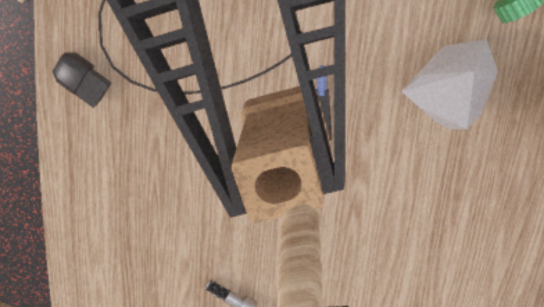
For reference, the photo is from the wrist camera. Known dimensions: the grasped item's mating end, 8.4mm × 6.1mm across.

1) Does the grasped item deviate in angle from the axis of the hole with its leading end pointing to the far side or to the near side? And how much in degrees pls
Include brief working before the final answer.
If it were straight, the grasped item would be seen about 26° from end-on
It's seen about 24° from end-on
Its back end leans 26 - 24 = 2° to the near side, so its leading end points to the far side
Answer: far side, 2°
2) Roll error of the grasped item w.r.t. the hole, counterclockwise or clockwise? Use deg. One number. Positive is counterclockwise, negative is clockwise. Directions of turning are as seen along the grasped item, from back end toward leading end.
-3
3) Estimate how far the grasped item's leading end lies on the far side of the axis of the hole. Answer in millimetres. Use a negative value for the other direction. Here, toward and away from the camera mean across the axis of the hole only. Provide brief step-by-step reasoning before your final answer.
Leading end at (301, 211), hole at (278, 185)
Gap along the axis ≈ 9.3 mm
Pushed straight in, it lands at (302, 194)
Its miss has a component of 7.3 px to the far side
Scale that way ≈ 3.81 px/mm
Offset = 7.3 / 3.81 = 1.9 mm
Answer: +1.9
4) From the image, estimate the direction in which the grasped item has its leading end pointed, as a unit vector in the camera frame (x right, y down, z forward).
[-0.06, -0.47, 0.88]
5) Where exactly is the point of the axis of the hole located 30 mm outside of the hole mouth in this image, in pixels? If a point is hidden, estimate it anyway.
(270, 246)
